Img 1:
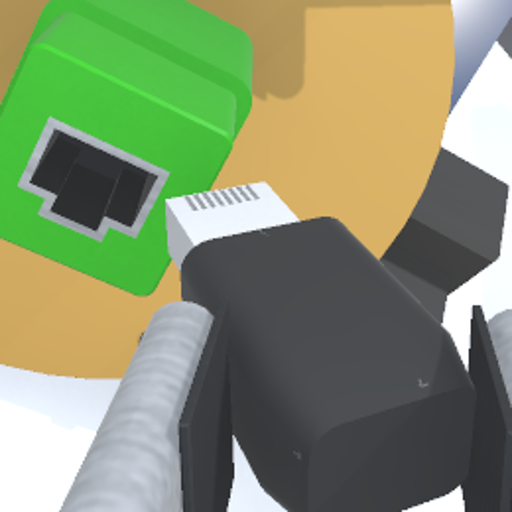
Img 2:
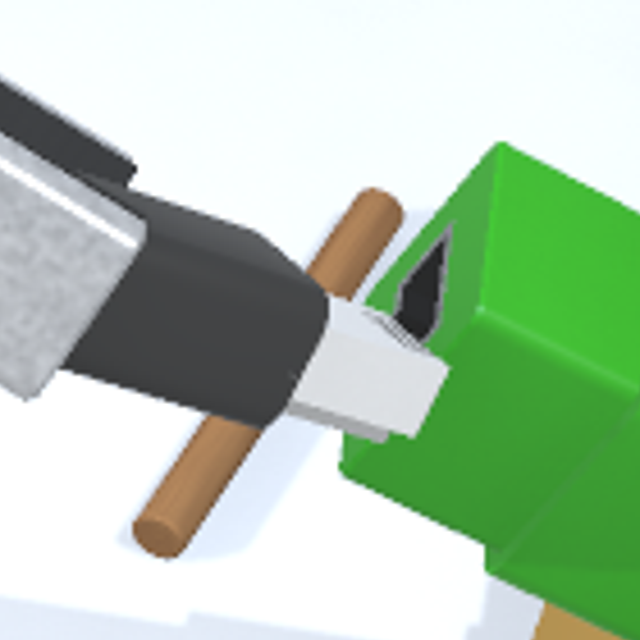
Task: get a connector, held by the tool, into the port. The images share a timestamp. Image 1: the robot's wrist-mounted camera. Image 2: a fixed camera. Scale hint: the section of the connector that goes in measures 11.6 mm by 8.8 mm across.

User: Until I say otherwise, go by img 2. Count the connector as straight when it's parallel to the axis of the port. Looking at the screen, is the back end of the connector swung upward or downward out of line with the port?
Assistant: downward

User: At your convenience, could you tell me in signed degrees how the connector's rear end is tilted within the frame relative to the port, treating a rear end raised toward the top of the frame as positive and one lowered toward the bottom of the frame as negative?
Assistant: -7°

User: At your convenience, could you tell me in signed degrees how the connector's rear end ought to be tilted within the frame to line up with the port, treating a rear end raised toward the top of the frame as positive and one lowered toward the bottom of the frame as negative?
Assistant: +7°

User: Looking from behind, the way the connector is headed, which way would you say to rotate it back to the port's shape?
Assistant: Clockwise.

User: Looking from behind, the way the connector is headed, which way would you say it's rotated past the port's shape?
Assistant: Counterclockwise.

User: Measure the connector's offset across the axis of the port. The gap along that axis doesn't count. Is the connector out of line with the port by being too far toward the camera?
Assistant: Yes

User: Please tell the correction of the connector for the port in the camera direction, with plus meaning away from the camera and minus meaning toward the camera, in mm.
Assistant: +12.8 mm

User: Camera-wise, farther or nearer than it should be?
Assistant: Nearer

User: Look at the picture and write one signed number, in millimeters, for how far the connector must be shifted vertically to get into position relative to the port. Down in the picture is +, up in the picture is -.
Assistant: -6.0 mm

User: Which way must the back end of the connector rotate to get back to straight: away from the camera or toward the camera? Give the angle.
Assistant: Away from the camera, 20°

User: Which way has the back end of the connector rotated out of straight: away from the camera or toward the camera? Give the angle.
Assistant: Toward the camera, 20°
